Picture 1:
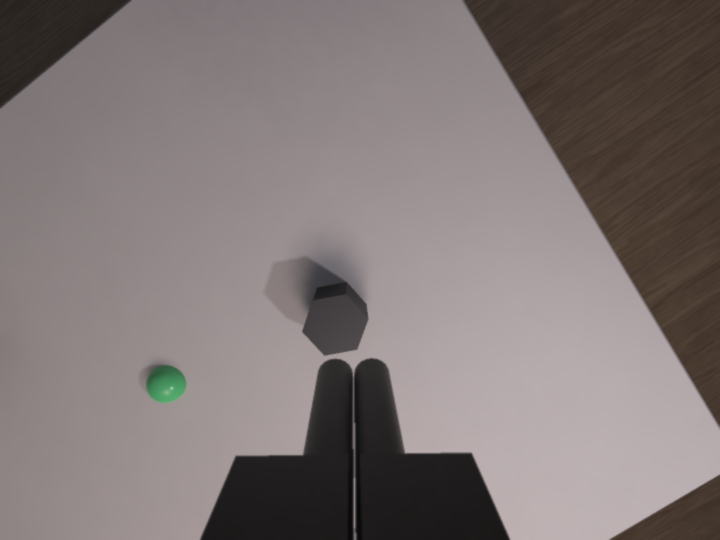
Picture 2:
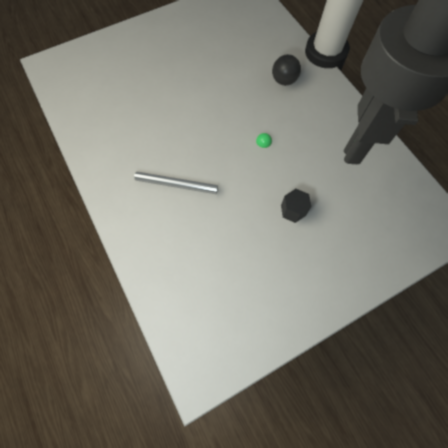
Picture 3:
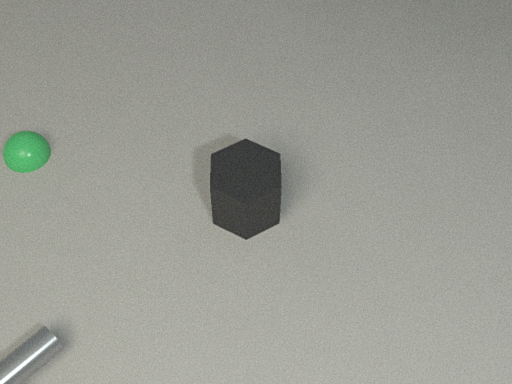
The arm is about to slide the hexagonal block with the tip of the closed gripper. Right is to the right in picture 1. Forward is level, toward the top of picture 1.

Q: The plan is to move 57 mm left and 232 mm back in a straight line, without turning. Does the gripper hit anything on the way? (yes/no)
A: no
